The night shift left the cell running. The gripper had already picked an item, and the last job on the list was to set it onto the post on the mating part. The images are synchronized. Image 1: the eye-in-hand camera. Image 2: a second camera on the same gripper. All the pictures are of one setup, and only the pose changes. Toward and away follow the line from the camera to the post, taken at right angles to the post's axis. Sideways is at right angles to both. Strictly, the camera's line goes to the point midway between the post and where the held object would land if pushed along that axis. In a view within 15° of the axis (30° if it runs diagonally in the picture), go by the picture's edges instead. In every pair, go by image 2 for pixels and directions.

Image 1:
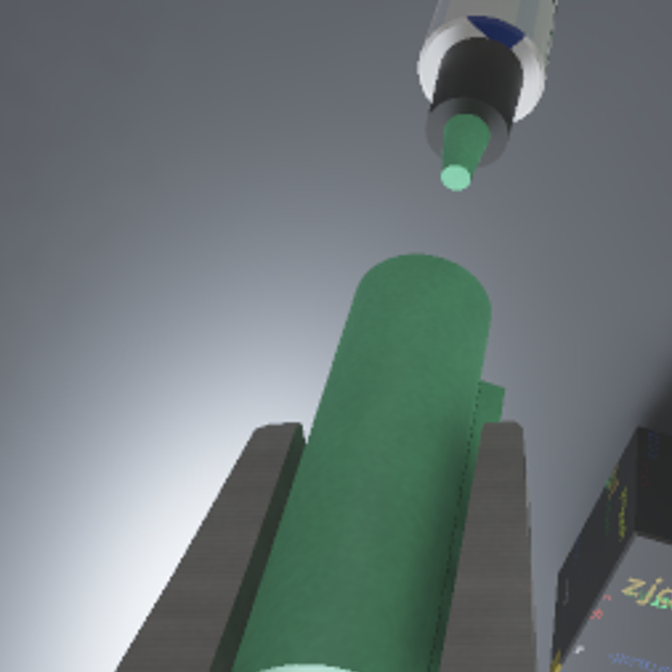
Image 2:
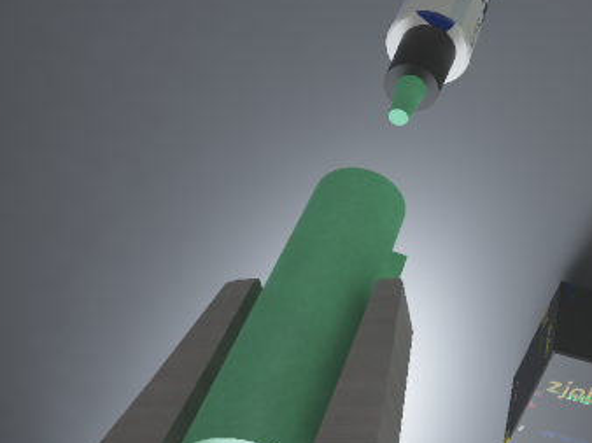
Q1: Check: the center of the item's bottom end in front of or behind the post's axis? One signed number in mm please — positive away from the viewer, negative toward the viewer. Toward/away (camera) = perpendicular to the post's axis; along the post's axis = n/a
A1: 0
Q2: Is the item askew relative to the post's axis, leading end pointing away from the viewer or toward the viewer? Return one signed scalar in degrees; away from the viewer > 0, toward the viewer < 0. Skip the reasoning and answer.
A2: 0.0
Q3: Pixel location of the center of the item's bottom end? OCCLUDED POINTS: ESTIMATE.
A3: (360, 203)

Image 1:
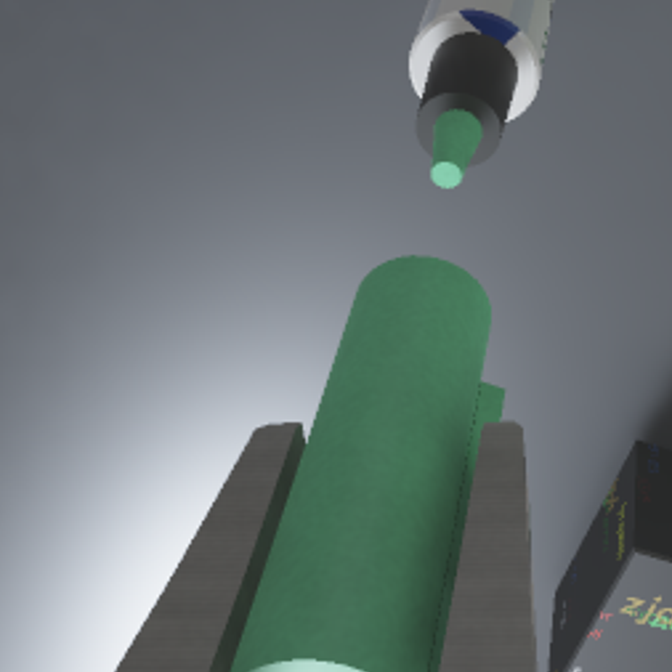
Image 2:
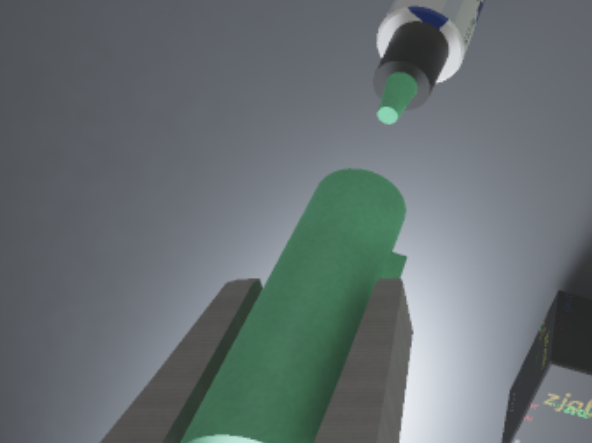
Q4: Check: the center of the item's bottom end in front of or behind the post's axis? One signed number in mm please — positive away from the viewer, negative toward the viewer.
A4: 4
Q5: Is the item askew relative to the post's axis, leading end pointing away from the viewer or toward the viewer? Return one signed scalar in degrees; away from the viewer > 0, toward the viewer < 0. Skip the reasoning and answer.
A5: -0.2
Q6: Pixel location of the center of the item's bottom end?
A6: (361, 204)
